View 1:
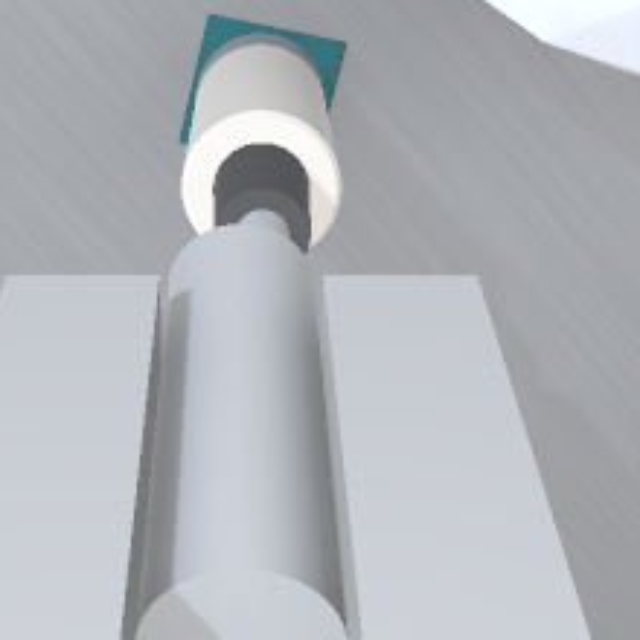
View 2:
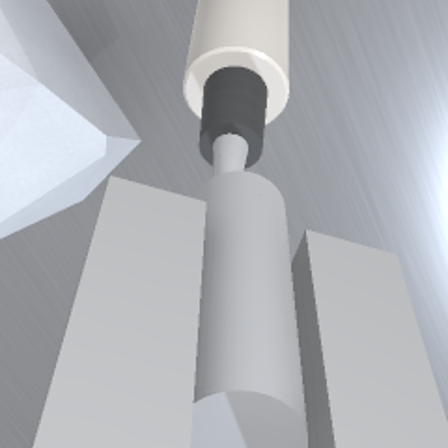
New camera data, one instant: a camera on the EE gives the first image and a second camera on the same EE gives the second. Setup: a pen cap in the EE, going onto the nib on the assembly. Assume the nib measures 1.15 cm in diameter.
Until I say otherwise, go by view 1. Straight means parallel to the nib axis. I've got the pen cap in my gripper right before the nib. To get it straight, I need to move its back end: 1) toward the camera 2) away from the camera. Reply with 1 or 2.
1

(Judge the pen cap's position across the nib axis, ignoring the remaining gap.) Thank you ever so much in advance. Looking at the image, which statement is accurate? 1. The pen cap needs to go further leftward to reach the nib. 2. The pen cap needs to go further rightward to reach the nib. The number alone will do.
2
